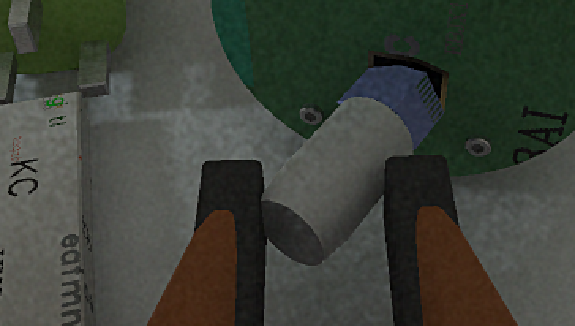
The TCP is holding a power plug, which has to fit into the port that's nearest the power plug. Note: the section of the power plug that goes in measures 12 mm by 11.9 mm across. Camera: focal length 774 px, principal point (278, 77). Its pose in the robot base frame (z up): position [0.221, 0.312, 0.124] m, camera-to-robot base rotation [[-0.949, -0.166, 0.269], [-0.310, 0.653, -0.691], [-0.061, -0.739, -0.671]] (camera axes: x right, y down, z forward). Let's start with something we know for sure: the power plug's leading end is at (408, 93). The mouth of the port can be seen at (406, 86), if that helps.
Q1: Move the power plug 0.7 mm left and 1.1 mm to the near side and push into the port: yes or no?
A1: No. That move goes the wrong way. Swing the power plug's rear end 18.2° right and 3.2° to the near side, pivoting on its tip. Turn it 30.1° clockwise, as seen from its rear end. Shift the power plug 0.7 mm left and 1.1 mm to the far side. Then push it straight in.
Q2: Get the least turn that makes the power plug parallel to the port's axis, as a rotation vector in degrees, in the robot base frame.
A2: [0, 0, 18]
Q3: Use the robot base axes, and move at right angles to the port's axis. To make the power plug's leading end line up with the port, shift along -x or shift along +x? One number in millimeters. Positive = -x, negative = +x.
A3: -0.8
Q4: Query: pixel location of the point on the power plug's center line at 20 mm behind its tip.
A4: (347, 164)
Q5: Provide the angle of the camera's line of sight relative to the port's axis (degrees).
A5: 43.5
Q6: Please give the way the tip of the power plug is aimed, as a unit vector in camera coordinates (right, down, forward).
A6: [0.59, -0.57, 0.57]
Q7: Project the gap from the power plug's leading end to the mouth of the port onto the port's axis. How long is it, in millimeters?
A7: 2.6 mm
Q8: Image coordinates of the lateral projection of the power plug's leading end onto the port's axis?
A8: (403, 96)
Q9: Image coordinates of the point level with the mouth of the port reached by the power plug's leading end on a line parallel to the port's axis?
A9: (411, 83)
